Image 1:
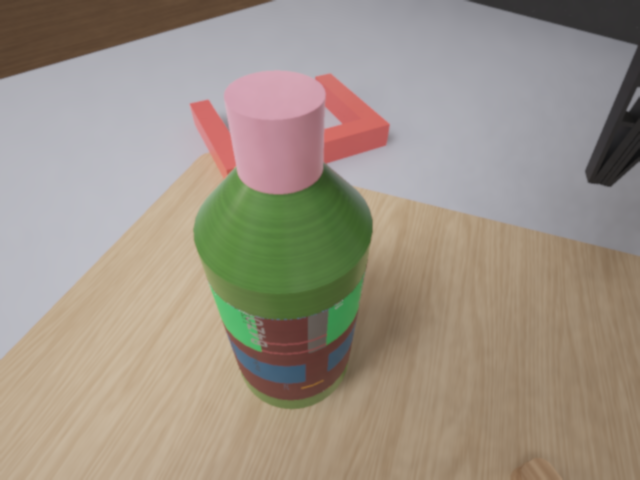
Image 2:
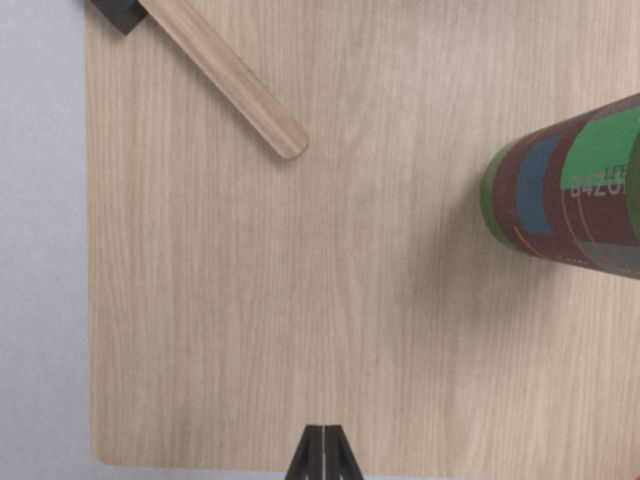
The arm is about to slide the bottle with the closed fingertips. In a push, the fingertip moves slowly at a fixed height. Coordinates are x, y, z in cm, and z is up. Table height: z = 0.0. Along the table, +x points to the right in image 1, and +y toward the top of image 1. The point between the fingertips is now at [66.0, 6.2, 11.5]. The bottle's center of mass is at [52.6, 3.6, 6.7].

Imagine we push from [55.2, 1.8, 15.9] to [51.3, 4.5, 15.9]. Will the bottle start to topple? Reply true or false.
true
